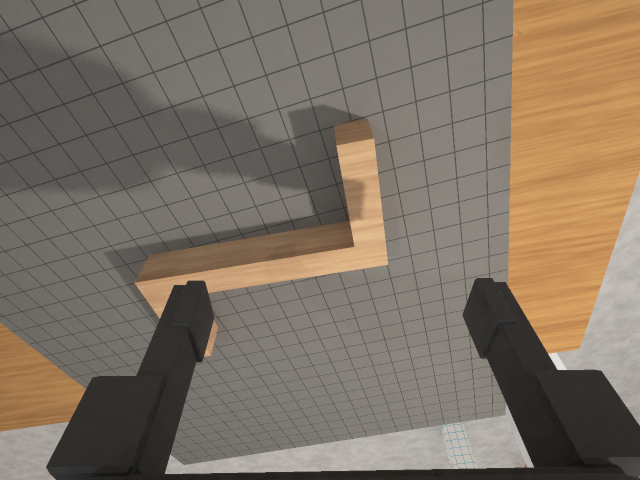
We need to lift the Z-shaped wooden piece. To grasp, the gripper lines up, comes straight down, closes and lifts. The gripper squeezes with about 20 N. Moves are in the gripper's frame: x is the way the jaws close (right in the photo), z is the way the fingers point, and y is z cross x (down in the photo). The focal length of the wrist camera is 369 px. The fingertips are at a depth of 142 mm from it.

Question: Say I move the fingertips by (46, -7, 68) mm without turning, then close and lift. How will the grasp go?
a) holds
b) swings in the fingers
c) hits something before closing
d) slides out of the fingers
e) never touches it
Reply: a
